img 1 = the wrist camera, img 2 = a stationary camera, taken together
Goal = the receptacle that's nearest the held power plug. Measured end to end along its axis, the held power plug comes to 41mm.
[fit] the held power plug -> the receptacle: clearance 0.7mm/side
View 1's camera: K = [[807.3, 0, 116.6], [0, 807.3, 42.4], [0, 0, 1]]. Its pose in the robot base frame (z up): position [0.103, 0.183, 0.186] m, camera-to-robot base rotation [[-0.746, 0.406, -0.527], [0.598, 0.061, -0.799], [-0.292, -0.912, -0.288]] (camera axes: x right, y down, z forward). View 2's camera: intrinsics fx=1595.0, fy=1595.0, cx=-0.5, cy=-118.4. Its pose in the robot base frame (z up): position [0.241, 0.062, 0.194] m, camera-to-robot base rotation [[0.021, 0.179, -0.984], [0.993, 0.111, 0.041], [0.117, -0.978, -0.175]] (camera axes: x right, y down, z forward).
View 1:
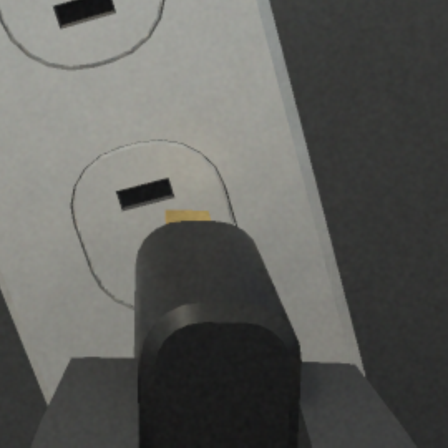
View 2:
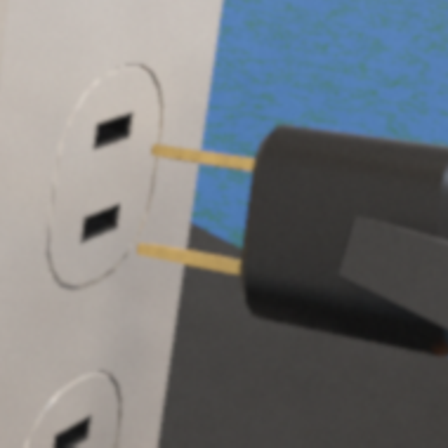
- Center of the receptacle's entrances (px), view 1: (156, 229)
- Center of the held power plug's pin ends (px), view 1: (185, 255)
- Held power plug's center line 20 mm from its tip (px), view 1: (199, 319)
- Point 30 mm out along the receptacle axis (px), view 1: (163, 362)
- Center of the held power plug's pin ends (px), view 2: (154, 200)
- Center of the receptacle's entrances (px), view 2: (107, 177)
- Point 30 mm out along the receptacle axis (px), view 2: (312, 255)
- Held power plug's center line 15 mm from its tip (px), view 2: (259, 218)
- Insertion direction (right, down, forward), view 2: [-0.77, -0.20, 0.60]
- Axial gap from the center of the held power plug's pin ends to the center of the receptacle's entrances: 5 mm
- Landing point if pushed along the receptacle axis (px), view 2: (120, 187)
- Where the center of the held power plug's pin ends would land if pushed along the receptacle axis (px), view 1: (183, 236)
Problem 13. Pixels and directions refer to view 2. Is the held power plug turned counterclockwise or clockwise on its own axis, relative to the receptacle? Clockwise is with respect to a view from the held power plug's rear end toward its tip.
Clockwise
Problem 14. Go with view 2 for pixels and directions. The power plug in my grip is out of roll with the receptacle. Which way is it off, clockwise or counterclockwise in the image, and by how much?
Clockwise, by 18°.
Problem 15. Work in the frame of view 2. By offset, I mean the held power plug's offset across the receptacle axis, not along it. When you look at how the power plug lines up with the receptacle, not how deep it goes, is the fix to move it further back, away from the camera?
No
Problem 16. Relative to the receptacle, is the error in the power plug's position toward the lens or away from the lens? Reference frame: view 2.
Away from the lens
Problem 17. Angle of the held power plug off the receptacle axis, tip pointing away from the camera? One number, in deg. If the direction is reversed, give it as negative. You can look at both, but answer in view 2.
0
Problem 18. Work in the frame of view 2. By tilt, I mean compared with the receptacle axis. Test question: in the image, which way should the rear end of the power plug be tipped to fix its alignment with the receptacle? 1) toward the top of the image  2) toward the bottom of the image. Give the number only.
2
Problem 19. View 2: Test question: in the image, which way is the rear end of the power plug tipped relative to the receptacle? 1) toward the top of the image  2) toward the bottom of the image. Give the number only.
1
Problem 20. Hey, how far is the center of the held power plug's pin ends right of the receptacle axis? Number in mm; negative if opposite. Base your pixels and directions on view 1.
4
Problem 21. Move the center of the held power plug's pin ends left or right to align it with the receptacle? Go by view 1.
Left
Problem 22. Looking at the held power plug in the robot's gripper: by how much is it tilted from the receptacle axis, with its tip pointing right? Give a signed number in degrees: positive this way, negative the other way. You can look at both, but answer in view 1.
-2
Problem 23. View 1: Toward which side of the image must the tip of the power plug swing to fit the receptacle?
Right
